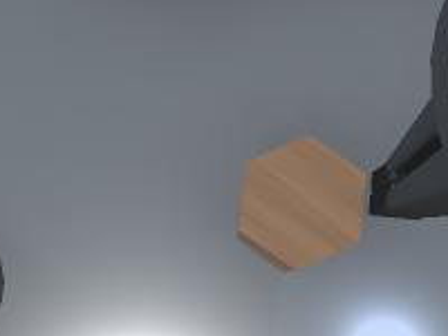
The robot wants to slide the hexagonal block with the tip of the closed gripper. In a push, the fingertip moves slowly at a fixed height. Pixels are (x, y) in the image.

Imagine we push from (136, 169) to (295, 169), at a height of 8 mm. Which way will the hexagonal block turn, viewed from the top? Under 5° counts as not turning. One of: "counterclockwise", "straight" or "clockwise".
clockwise
